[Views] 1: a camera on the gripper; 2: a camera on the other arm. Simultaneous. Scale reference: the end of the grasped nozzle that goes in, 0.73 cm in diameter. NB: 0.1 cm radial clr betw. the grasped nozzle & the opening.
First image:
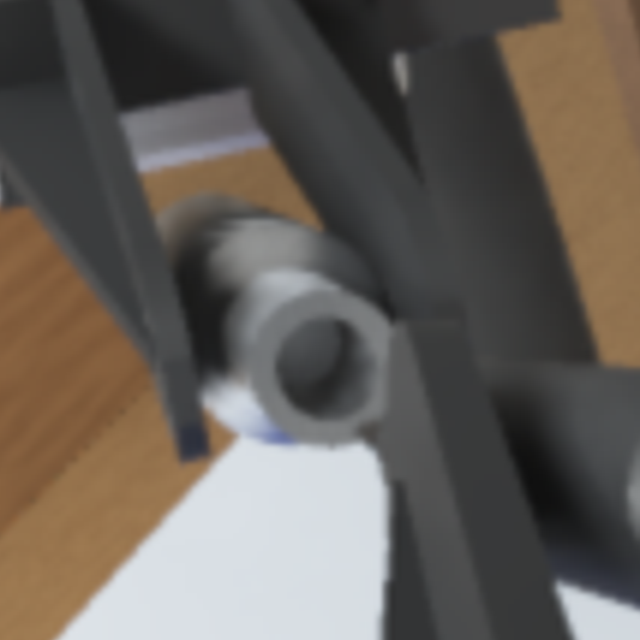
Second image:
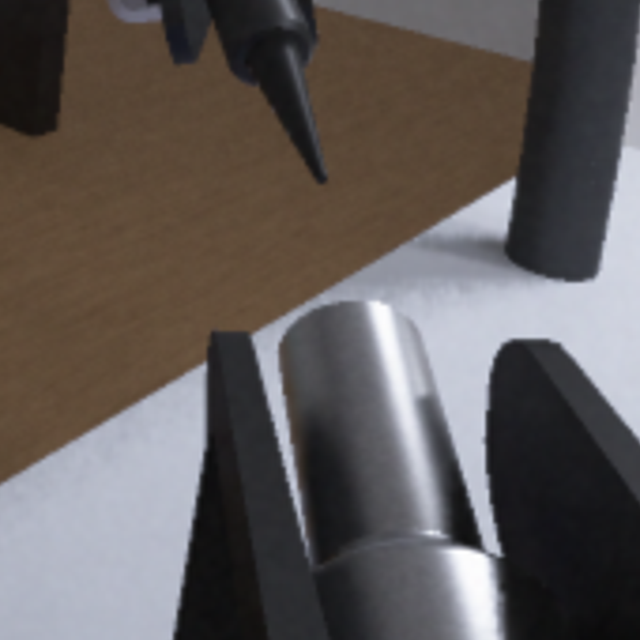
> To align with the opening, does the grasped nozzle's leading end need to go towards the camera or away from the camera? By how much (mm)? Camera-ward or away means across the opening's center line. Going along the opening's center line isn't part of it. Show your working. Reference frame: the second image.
Tip at [321, 179], opening at [350, 354]
Gap along the axis ≈ 28.3 mm
Pushed straight in, it lands at [365, 362]
Its miss has a component of 10.8 px away from the camera
Scale that way ≈ 7.4 px/mm
Offset = 10.8 / 7.4 = 1.5 mm
Answer: towards, 1.5 mm
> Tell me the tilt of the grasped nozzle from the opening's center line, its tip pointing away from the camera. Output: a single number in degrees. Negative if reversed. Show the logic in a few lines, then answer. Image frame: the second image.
Tip at [321, 179]
30 mm back along its center line: [261, 29]
If it were straight, that would be at [289, 42]
The difference has a component of 19.2 px towards the camera
At about 6.1 px/mm, that's 19.2 / 6.1 = 3.1 mm
Its rear end leans asin(3.1 / 30) = 6° that way, so its tip points away from the camera
Answer: 6
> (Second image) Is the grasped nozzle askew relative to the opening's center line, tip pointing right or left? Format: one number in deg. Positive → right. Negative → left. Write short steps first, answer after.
Tip at [321, 179]
30 mm back along its center line: [261, 29]
If it were straight, that would be at [289, 42]
The difference has a component of 24.3 px left
At about 7.38 px/mm, that's 24.3 / 7.38 = 3.3 mm
Its rear end leans asin(3.3 / 30) = 6° that way, so its tip points right
Answer: 6
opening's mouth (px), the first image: [327, 369]
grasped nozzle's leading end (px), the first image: [363, 433]
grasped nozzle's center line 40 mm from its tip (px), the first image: [552, 468]
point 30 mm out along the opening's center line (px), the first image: [383, 417]
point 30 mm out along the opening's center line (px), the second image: [307, 163]
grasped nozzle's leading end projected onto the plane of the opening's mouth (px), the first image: [313, 384]
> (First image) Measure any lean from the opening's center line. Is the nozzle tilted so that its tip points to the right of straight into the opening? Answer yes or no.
no
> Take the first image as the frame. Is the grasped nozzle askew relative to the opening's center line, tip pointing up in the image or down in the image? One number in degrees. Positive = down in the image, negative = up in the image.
6
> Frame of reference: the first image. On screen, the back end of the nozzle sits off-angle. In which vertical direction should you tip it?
Down
